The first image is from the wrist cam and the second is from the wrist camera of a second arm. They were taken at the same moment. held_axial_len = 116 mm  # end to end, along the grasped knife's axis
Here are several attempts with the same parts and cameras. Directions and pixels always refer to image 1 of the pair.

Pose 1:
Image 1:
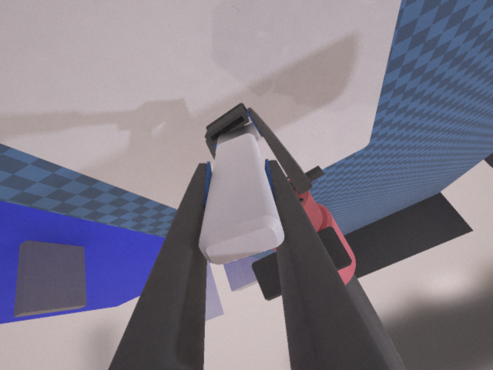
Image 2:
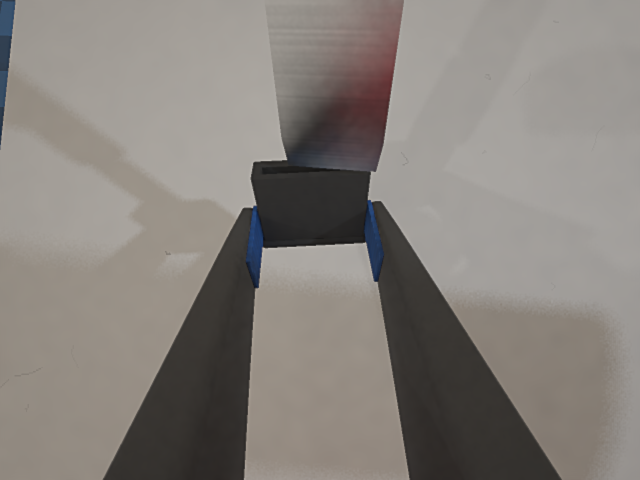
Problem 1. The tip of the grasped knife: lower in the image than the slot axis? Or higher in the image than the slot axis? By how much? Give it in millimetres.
0.2 mm higher
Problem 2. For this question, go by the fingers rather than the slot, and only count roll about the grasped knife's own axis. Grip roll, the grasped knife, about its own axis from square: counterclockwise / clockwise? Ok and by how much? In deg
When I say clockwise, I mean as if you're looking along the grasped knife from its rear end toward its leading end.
19 degrees counterclockwise
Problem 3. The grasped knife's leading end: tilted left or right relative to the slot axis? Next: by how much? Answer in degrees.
0 degrees
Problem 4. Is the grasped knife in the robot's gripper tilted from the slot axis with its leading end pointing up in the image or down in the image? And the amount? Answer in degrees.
0 degrees
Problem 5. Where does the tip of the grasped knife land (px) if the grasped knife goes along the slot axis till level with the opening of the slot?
(236, 128)
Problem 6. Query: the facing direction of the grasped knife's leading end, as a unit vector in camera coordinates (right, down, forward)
[-0.05, -0.46, 0.89]
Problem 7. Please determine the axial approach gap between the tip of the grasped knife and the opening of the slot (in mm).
1.8

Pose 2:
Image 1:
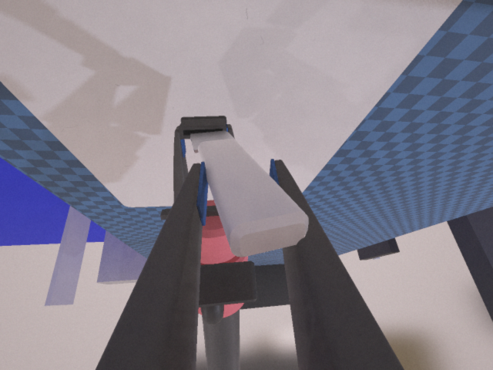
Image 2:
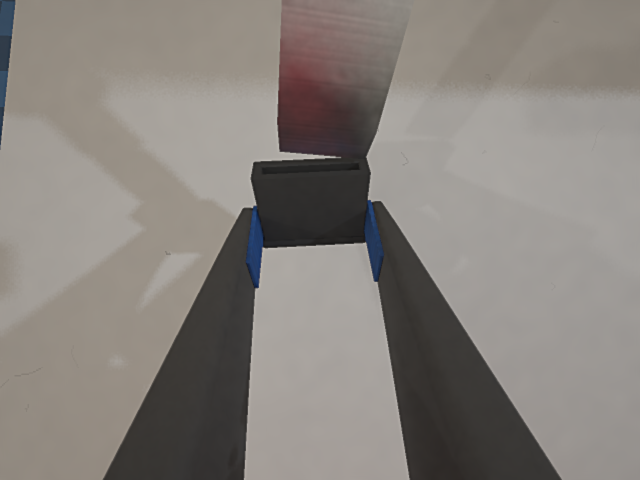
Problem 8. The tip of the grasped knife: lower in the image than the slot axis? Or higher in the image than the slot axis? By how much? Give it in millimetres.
0.3 mm higher
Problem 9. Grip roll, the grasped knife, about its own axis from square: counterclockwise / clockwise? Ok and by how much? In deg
0 degrees
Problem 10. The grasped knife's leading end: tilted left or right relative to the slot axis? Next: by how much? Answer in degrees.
9 degrees left
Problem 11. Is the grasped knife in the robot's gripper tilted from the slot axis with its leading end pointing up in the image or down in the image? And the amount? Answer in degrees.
1 degree down
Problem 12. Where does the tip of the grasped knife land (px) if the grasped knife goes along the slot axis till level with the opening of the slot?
(208, 131)
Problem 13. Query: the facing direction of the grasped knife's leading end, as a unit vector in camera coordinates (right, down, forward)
[-0.28, -0.42, 0.86]
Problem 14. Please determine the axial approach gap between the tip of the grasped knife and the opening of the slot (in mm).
3.6

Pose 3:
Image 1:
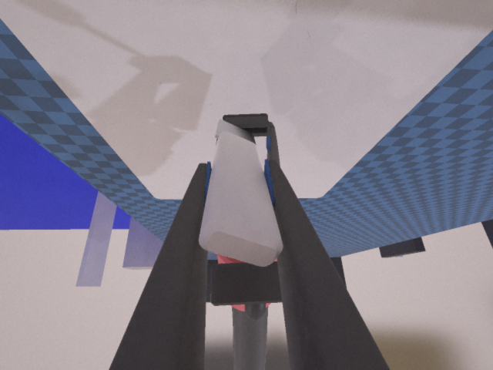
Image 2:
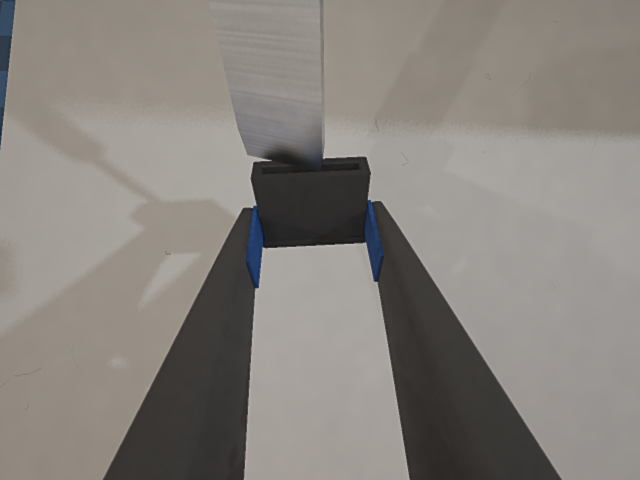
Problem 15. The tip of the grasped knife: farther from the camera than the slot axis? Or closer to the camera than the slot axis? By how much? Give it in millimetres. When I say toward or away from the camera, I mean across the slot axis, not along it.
3.7 mm closer
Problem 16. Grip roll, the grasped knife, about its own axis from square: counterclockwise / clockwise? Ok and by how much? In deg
26 degrees clockwise
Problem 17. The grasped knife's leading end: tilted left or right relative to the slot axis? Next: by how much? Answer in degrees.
0 degrees
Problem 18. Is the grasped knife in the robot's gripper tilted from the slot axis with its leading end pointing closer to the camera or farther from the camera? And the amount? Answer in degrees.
0 degrees
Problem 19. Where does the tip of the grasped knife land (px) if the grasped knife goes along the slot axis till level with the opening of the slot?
(236, 126)
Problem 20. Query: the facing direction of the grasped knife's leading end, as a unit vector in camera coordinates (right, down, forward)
[-0.05, -0.48, 0.87]
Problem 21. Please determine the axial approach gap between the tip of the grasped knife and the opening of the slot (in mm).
0.1

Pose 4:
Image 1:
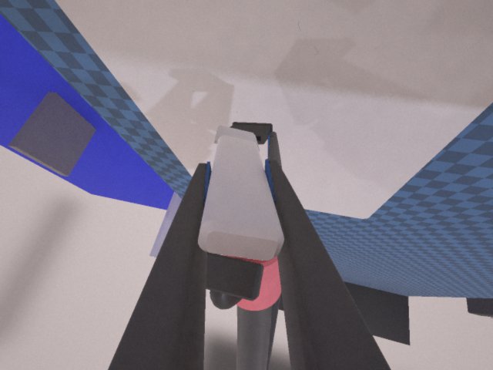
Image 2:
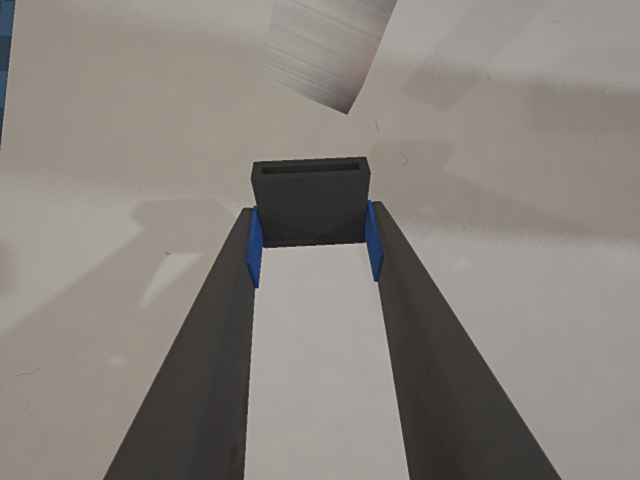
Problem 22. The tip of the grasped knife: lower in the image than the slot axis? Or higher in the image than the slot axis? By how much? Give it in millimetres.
9.9 mm higher
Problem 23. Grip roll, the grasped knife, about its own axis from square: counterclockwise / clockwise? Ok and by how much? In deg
15 degrees clockwise
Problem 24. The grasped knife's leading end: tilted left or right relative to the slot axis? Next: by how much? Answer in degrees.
19 degrees left
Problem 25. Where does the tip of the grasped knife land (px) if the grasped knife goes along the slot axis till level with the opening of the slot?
(242, 124)
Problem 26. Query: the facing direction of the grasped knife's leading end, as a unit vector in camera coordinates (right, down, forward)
[-0.05, -0.46, 0.89]
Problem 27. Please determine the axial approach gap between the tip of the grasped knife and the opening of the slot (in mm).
15.0

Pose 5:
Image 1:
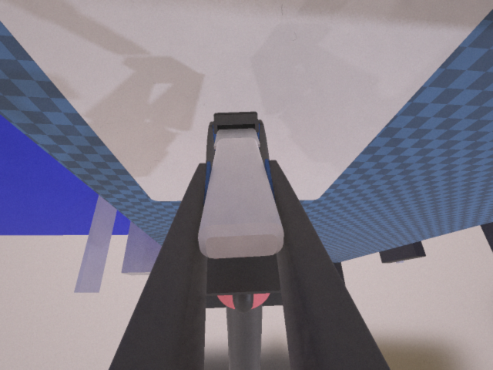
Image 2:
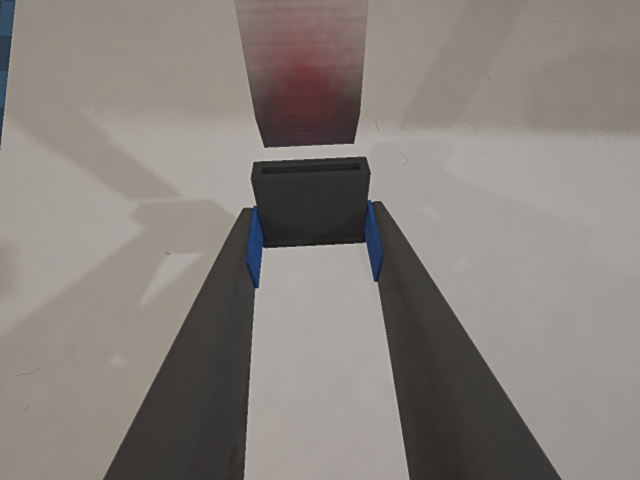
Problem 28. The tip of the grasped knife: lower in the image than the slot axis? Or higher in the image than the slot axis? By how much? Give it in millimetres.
0.0 mm
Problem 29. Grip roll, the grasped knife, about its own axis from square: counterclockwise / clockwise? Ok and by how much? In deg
0 degrees
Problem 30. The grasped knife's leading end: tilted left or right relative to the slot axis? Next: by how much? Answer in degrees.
0 degrees
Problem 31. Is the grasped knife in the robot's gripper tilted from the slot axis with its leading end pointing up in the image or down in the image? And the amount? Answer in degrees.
0 degrees
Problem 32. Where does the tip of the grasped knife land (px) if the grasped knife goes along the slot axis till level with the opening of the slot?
(236, 127)
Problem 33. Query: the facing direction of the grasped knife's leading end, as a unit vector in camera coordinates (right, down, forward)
[-0.05, -0.46, 0.89]
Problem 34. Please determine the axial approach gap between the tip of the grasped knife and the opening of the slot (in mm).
6.8
